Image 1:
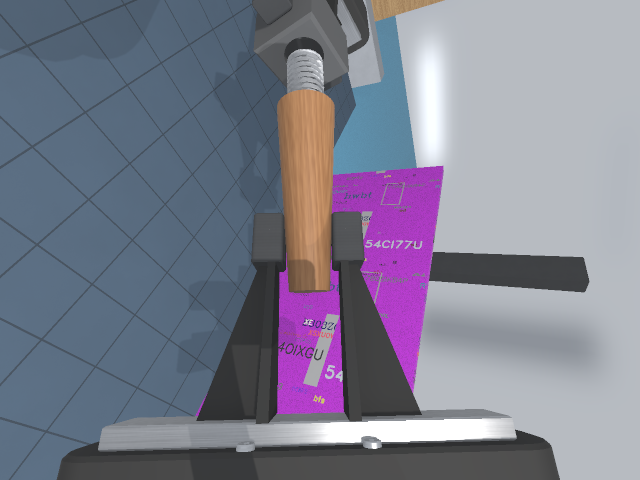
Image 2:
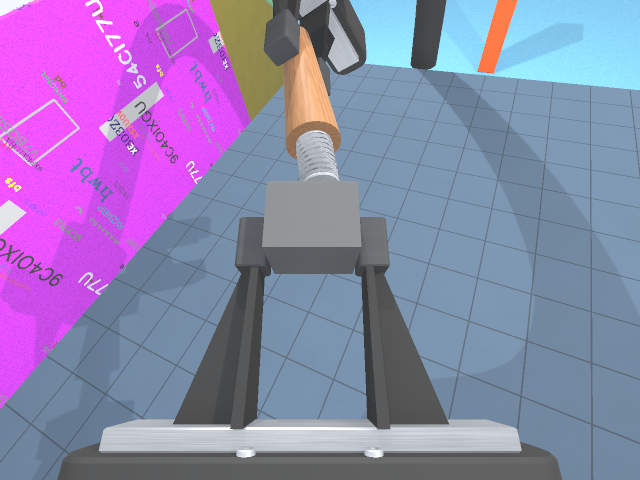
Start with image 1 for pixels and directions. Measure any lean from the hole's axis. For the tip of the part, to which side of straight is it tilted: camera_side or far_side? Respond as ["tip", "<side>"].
["tip", "camera_side"]
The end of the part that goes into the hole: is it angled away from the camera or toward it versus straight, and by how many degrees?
Toward the camera, 8.9°
